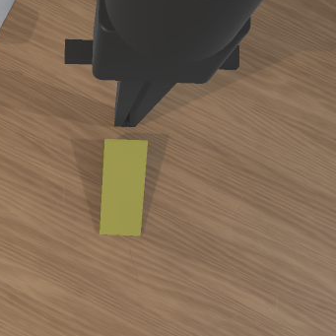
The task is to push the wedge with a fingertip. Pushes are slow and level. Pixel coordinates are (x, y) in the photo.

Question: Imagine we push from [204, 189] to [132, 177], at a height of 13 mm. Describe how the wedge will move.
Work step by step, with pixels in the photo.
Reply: In the photo, it goes mostly left.
The center of mass is at [122, 177].
The push's line passes through the center of mass.
Pushing left, through the center of mass, slides it with almost no turn.
Answer: It slides along with almost no turn.
